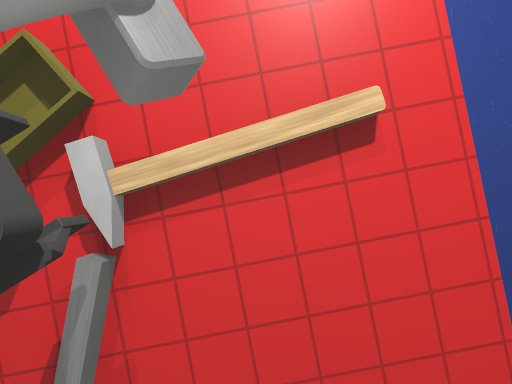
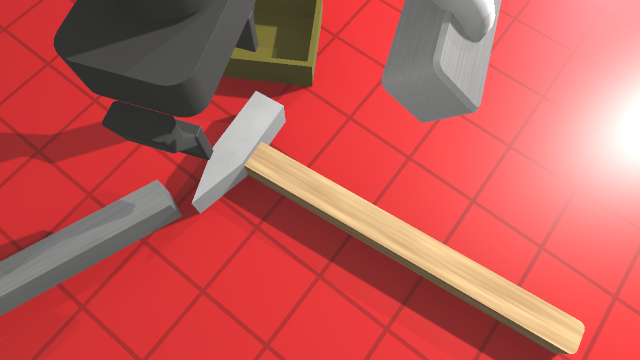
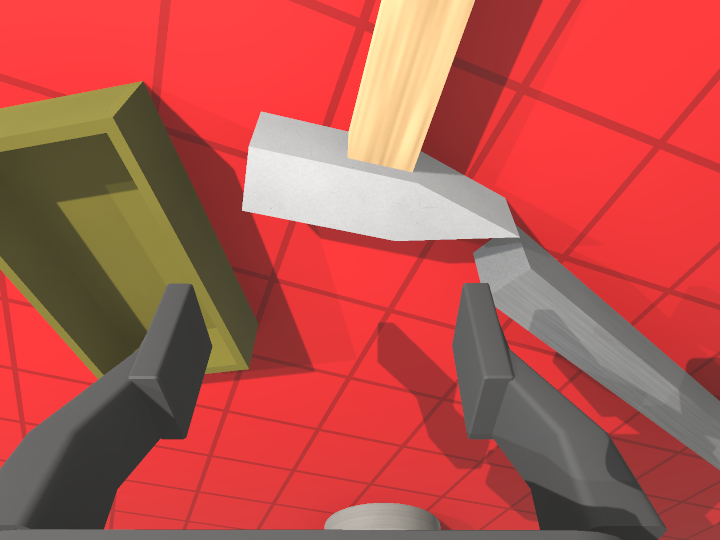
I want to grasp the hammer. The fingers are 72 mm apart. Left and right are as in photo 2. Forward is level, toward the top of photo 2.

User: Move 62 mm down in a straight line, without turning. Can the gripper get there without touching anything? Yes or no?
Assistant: No
